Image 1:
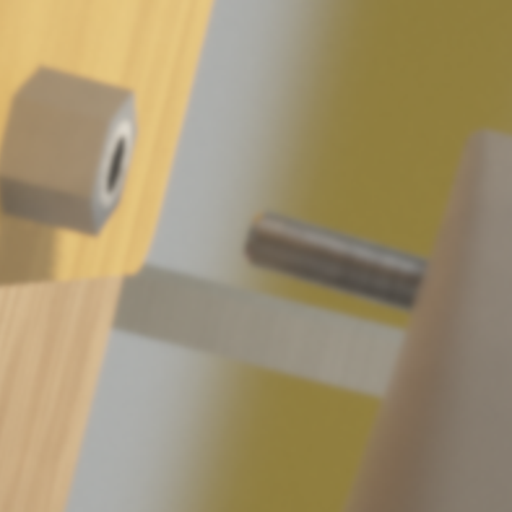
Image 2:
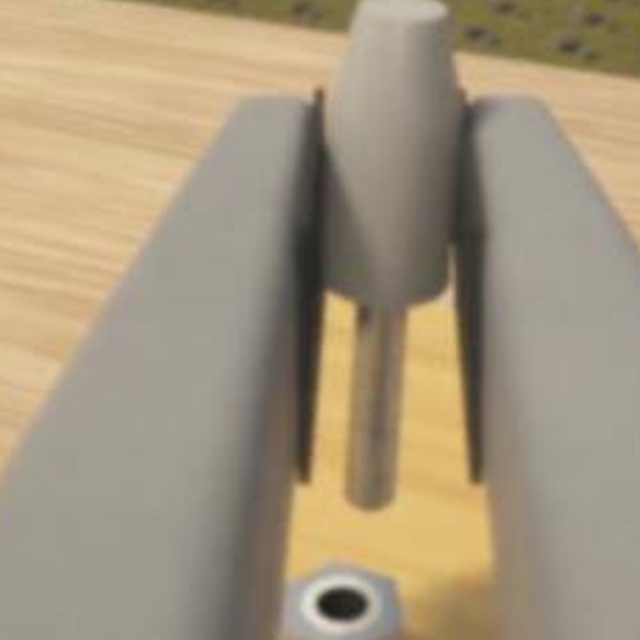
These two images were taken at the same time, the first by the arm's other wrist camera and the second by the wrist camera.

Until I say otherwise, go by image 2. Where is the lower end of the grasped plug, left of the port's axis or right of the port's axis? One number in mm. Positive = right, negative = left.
1.9

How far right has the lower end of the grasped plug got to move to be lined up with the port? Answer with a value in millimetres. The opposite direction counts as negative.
-1.9

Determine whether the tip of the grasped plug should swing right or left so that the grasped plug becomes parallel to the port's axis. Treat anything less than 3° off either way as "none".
none

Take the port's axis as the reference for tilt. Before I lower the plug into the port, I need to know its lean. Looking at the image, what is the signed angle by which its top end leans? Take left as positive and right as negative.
-2°

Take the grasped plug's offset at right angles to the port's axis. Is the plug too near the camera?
Yes

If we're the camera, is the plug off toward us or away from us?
toward us

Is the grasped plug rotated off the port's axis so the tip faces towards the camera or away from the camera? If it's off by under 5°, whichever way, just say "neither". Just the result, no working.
neither
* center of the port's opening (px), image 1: (115, 164)
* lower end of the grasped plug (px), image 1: (249, 235)
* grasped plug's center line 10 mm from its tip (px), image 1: (389, 276)
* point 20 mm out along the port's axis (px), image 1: (398, 239)
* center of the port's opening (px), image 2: (341, 604)
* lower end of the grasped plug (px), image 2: (368, 501)
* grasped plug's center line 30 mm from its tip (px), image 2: (394, 120)
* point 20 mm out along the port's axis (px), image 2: (347, 366)
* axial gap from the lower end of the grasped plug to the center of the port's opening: 10.0 mm
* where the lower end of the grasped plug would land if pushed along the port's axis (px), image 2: (365, 619)
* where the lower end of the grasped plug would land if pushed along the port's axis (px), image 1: (104, 197)

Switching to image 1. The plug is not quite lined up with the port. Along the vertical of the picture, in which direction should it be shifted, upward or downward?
Upward

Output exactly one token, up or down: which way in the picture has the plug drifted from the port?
down
